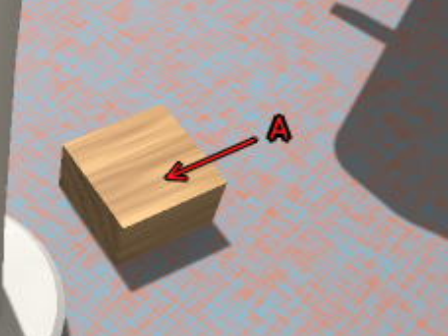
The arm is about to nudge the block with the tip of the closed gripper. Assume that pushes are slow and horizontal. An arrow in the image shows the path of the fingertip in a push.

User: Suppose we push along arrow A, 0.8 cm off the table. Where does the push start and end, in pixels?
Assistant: From [254, 139] to [167, 177]

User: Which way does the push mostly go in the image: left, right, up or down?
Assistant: left

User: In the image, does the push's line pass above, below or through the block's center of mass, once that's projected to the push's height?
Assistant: Through it

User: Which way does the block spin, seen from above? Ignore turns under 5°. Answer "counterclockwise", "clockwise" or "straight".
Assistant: straight
